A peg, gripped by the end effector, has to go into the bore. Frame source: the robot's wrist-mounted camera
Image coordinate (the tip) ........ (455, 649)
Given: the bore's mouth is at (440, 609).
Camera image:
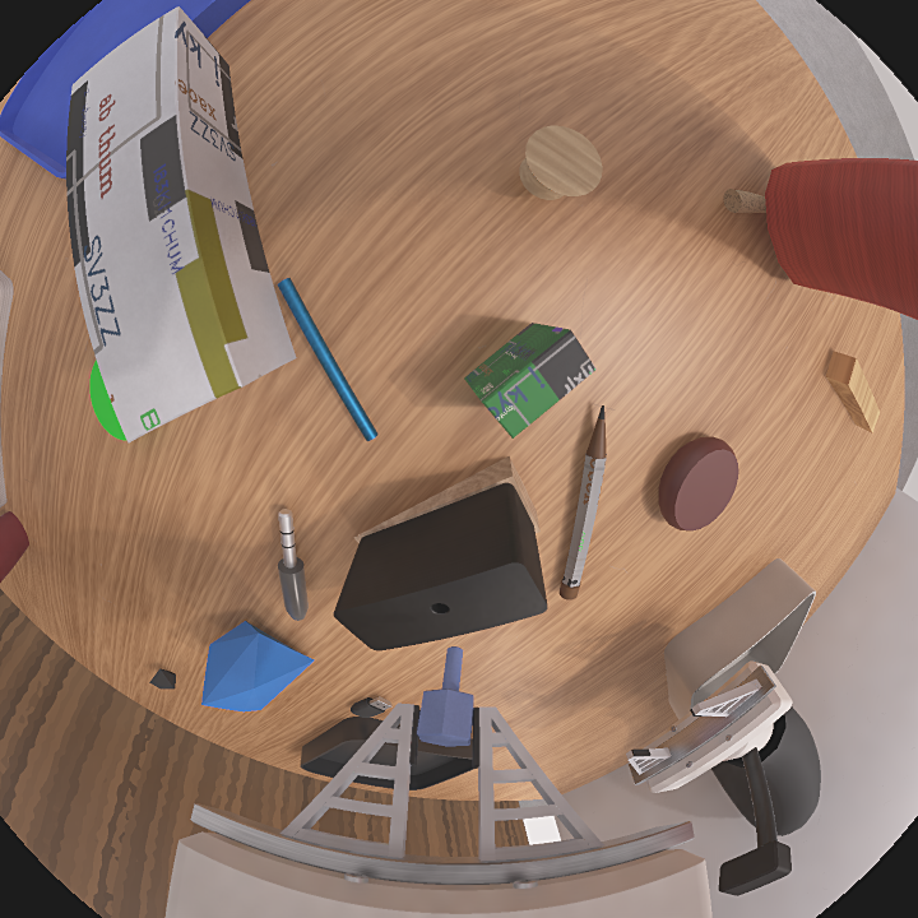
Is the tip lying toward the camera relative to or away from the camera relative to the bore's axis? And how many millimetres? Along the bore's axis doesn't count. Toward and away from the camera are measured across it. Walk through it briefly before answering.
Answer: Tip at (455, 649), bore at (440, 609)
Gap along the axis ≈ 13.3 mm
Pushed straight in, it lands at (457, 616)
Its miss has a component of 6.4 px away from the camera
Scale that way ≈ 1.68 px/mm
Offset = 6.4 / 1.68 = 3.8 mm
=> Away, 3.8 mm

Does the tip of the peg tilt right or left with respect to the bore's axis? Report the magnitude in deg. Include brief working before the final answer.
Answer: Tip at (455, 649)
30 mm back along its center line: (444, 737)
If it were straight, that would be at (449, 736)
The difference has a component of 4.5 px left
At about 3.64 px/mm, that's 4.5 / 3.64 = 1.2 mm
Its tail end leans asin(1.2 / 30) = 2° that way, so its tip points right
=> Right, 2 degrees

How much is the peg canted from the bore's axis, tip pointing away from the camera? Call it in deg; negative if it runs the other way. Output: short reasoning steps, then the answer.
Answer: If it were straight, the peg would be seen about 60° from end-on
It's seen about 64° from end-on
Its tail end leans 64 - 60 = 4° away from the camera, so its tip points toward the camera
=> -4
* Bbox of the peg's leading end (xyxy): [448, 646, 461, 652]
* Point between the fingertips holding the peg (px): (446, 709)
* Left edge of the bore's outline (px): (431, 608)
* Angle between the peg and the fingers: 5 degrees
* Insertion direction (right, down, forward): [0.05, -0.49, 0.87]
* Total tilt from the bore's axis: 5 degrees
